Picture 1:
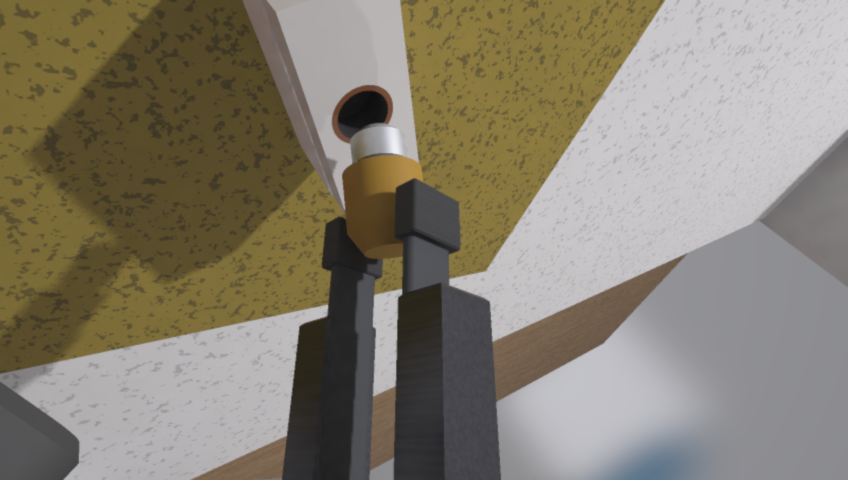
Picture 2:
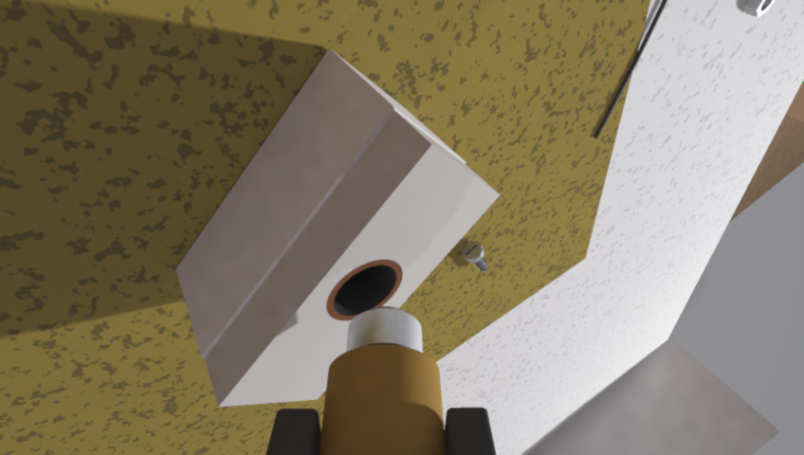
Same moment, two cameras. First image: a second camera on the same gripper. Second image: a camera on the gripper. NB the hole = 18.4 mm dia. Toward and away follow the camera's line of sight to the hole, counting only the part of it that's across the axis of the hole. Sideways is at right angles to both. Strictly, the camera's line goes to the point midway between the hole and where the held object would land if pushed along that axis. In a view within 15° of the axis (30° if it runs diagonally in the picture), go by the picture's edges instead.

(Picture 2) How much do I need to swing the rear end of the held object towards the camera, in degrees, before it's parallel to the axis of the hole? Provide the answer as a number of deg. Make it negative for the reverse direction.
-11
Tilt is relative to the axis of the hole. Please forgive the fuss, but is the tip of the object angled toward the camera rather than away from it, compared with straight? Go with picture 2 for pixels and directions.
No
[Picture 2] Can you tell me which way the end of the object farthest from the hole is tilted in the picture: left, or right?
Left
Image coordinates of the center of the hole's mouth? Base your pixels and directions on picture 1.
[363, 115]
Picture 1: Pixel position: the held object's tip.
[377, 133]
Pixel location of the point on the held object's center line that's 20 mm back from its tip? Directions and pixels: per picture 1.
[384, 191]
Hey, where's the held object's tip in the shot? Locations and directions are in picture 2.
[385, 321]
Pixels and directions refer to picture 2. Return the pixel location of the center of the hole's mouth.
[366, 291]
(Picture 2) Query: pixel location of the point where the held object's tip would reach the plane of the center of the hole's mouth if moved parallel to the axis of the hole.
[365, 291]
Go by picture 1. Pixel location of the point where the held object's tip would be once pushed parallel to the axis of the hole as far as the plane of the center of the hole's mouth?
[363, 115]
